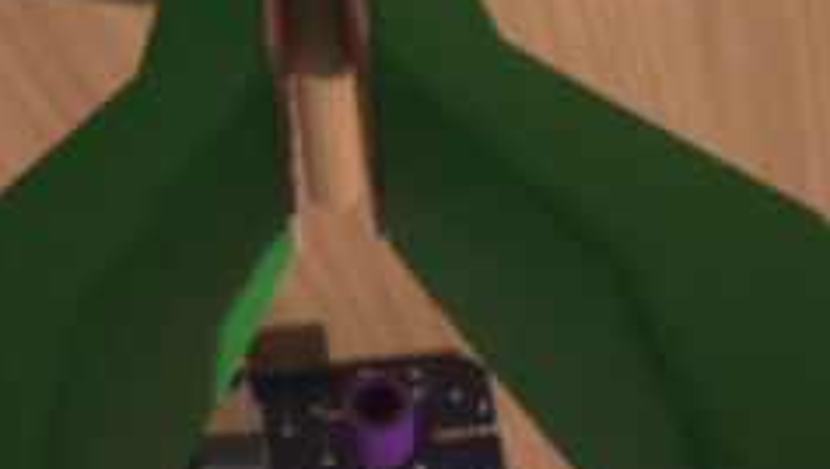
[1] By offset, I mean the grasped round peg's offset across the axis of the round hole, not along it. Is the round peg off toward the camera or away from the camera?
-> away from the camera

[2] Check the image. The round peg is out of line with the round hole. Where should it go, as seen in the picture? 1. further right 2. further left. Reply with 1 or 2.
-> 1

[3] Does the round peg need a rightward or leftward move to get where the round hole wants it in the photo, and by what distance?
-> Rightward, 2.6 mm

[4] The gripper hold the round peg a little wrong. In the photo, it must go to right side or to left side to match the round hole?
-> Right side
